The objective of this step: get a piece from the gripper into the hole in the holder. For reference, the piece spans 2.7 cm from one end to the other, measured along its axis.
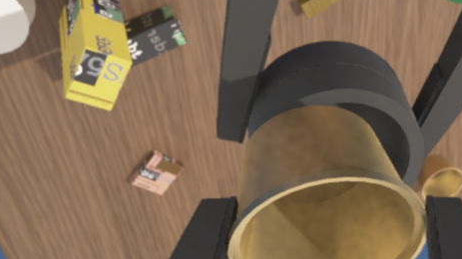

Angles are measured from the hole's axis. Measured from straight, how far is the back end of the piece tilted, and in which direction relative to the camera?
7°, away from the camera

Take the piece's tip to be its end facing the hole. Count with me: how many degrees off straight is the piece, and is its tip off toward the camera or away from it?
7 degrees, toward the camera.

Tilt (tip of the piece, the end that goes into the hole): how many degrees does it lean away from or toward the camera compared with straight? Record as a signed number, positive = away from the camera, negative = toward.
-7°

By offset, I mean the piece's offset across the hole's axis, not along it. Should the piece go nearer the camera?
No

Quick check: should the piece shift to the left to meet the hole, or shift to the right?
It should shift to the right.

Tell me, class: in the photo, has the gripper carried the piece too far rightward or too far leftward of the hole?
It has carried it too far leftward.
